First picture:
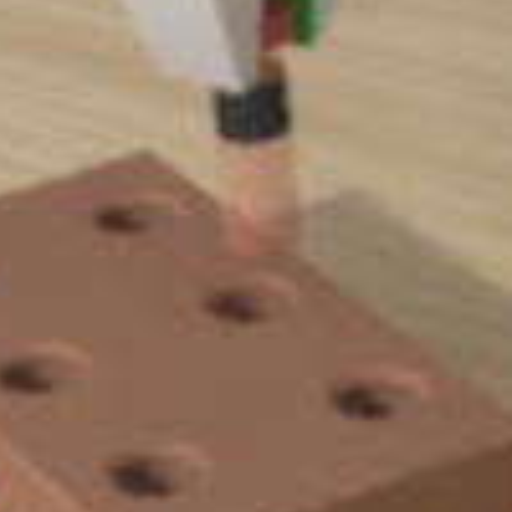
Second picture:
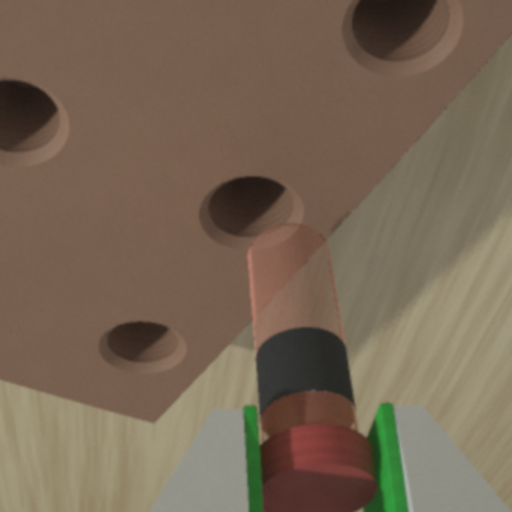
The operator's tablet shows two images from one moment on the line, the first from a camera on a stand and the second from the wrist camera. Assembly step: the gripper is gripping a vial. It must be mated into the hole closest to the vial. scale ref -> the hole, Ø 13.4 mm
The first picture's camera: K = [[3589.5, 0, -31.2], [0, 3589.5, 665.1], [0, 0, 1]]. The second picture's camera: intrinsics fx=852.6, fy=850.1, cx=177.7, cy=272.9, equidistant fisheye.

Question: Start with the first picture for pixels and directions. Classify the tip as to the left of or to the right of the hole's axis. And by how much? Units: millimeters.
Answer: 2.6 mm right

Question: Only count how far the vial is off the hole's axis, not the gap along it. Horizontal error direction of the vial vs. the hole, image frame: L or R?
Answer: R

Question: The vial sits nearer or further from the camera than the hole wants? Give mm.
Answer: Further, 4.3 mm.

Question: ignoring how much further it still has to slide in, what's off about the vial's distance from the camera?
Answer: it's too far

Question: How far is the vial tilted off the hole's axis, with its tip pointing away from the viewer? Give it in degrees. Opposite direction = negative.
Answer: -1
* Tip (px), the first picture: (264, 242)
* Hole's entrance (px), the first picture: (251, 298)
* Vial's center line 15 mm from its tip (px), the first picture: (256, 158)
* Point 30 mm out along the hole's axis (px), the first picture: (240, 130)
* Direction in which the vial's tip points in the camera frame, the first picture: [0.13, 0.84, 0.52]
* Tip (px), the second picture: (288, 250)
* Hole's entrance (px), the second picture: (251, 214)
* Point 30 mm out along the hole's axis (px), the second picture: (263, 373)
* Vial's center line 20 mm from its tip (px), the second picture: (301, 355)
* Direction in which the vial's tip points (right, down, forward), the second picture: [0.00, -0.72, 0.69]
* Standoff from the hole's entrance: 7.8 mm
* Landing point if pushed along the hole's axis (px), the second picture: (283, 213)
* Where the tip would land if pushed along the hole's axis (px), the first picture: (266, 284)

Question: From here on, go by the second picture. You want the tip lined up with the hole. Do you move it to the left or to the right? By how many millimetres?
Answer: 5.0 mm left

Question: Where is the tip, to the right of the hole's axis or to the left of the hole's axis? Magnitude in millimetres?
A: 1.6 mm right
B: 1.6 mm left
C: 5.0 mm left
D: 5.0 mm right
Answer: D
